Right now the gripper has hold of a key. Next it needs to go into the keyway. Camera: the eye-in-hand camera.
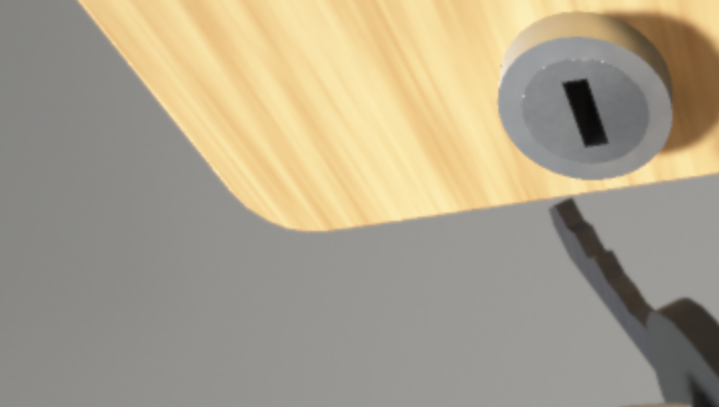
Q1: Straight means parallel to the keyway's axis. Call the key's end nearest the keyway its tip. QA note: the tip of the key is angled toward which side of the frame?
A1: Left

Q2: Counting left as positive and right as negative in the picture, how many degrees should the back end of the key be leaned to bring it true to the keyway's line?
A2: 28°

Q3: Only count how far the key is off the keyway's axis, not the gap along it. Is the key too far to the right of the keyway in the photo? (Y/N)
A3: N

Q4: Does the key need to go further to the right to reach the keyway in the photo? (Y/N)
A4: Y

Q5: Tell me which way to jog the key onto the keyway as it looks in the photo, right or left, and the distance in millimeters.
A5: Right, 2.2 millimeters

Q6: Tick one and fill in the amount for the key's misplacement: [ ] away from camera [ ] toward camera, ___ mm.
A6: Away from camera, 8.6 mm

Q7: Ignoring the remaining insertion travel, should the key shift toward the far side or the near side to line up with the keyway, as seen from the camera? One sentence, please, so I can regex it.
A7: It should shift toward the near side.

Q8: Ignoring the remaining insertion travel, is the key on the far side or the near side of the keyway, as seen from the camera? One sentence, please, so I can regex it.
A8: It is on the far side.

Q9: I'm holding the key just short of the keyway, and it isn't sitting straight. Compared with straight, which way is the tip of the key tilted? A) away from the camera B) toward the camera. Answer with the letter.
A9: A

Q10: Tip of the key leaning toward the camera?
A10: No

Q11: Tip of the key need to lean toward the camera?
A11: Yes

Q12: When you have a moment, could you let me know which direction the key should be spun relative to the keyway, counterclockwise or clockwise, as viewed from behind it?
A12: Counterclockwise

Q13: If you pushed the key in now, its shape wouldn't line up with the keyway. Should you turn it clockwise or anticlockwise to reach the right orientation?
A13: Turn it anticlockwise.
